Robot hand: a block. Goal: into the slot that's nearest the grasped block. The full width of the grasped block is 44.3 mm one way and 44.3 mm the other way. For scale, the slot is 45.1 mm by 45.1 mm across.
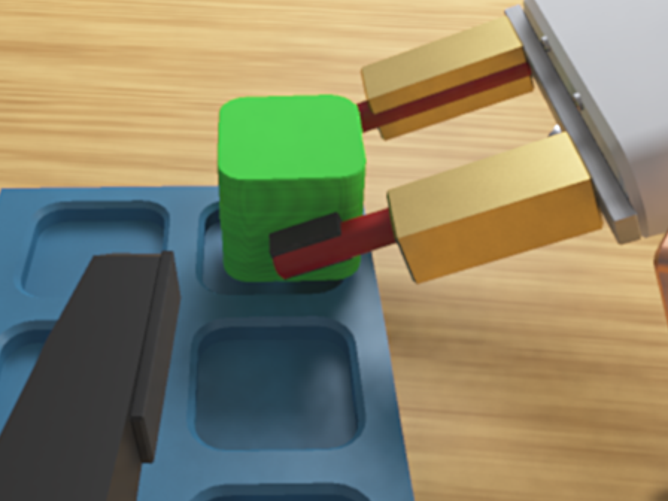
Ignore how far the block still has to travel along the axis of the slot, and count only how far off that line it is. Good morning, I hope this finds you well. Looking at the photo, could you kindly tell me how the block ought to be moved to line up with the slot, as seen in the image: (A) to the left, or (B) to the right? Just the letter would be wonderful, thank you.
A
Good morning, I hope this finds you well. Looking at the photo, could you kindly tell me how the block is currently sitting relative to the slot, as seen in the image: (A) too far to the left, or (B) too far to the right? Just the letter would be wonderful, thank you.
B
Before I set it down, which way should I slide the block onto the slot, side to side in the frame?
Left
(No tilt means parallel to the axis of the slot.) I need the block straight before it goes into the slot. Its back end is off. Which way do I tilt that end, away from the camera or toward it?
Away from the camera.
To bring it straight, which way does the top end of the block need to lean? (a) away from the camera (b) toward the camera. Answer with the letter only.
a
